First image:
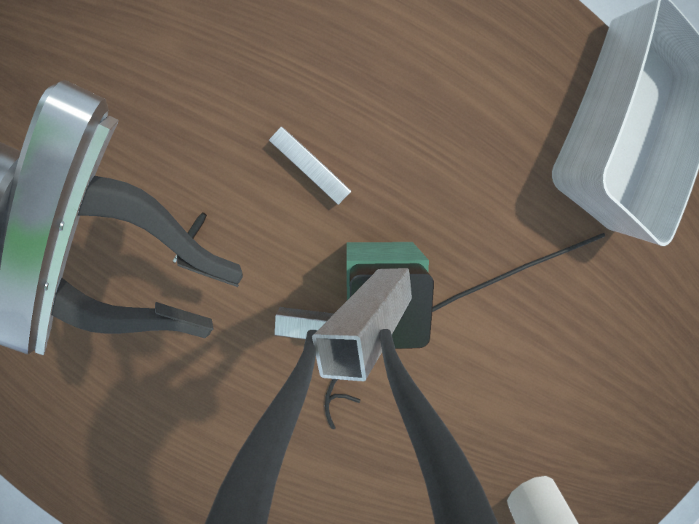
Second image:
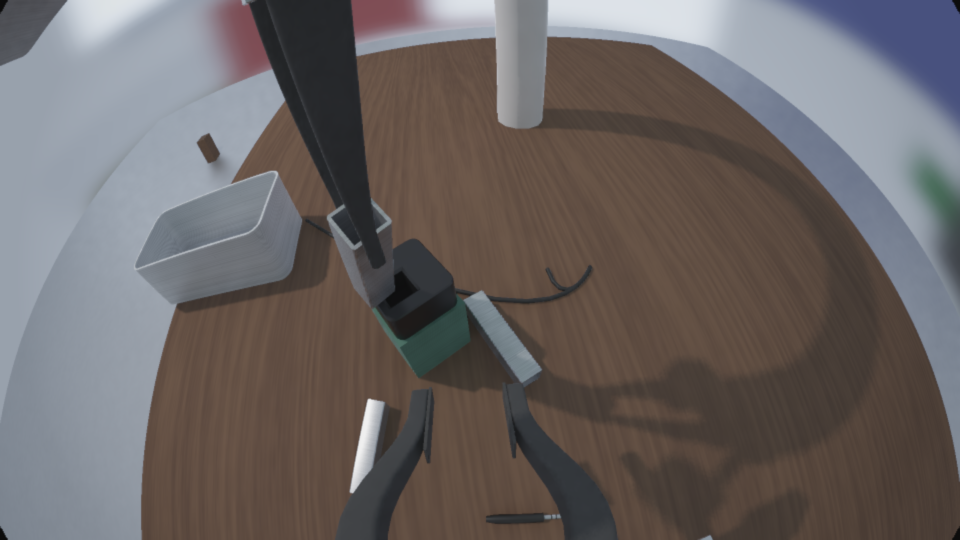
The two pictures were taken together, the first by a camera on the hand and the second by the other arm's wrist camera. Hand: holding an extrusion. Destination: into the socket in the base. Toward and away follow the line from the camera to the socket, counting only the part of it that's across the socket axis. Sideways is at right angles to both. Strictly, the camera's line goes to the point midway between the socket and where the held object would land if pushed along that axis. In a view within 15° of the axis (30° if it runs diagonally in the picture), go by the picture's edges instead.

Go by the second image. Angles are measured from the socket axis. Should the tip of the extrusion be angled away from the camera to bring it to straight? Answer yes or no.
no
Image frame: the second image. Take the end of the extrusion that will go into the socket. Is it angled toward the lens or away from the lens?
Away from the lens
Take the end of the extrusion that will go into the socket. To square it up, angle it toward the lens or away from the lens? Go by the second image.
Toward the lens
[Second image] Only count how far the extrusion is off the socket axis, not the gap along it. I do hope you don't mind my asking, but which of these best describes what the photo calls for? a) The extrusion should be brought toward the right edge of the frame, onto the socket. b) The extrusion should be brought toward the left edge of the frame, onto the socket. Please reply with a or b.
a
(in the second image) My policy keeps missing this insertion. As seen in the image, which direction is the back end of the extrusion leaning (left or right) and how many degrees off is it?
Right, 5 degrees
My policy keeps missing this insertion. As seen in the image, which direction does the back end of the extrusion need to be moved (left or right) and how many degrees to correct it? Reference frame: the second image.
Left, 5 degrees
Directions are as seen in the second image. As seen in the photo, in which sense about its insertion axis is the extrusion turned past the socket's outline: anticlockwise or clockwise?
anticlockwise
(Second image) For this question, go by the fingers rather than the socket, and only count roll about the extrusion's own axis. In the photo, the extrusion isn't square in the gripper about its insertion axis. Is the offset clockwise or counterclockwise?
Counterclockwise
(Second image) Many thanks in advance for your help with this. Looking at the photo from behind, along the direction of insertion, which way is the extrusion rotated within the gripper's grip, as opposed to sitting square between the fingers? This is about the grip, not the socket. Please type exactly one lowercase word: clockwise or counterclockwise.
counterclockwise
